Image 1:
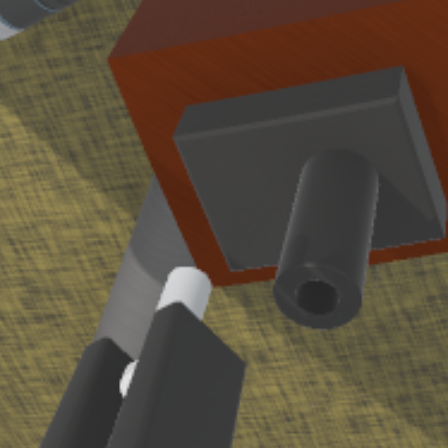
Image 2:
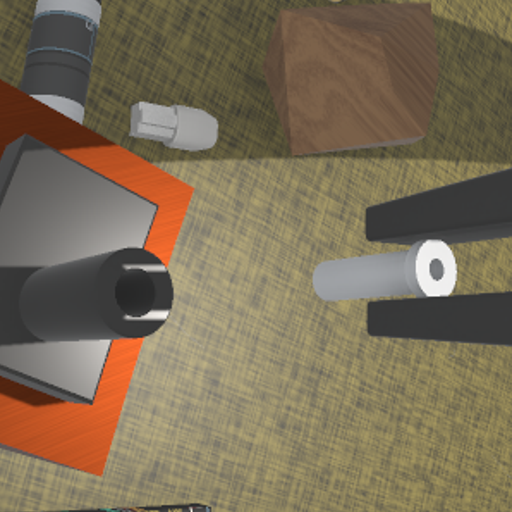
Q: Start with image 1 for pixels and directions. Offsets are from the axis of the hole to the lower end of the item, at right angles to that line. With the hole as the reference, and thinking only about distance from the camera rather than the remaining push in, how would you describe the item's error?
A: Closer to the camera than the target
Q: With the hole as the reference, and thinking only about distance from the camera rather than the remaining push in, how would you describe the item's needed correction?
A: Further from the camera
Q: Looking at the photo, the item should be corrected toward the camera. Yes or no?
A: No
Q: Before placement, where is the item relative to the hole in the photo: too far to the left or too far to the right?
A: It's too far to the left.
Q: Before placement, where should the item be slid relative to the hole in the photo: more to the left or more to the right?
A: It should be slid more to the right.
